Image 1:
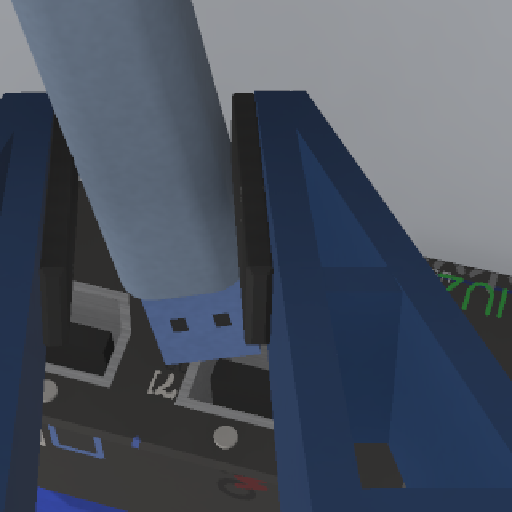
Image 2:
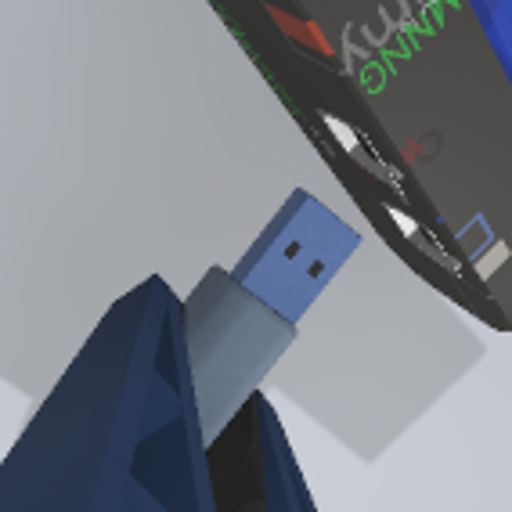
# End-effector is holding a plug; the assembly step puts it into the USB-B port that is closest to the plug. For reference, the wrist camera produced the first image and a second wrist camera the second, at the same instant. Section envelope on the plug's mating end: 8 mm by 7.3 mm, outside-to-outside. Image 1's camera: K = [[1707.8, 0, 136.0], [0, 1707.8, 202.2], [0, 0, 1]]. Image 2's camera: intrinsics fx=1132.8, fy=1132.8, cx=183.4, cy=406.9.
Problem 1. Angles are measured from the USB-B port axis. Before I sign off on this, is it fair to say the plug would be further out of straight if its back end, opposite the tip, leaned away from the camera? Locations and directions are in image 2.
Yes
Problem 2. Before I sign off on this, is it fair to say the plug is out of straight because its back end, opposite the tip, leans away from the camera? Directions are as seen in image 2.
Yes
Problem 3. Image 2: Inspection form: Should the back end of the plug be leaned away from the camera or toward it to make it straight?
The back end should be leaned 5° toward the camera.
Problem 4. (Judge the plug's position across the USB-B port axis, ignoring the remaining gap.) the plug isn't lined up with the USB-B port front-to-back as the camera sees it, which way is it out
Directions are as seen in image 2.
back, away from the camera
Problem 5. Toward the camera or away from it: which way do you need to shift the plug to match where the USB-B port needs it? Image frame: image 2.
Toward
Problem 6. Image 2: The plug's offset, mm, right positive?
2.2 mm
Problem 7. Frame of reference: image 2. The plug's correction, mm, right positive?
-2.2 mm
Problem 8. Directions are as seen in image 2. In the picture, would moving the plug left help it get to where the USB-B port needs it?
Yes
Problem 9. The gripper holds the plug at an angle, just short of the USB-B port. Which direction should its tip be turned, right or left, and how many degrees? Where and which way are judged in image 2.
Right, 6 degrees
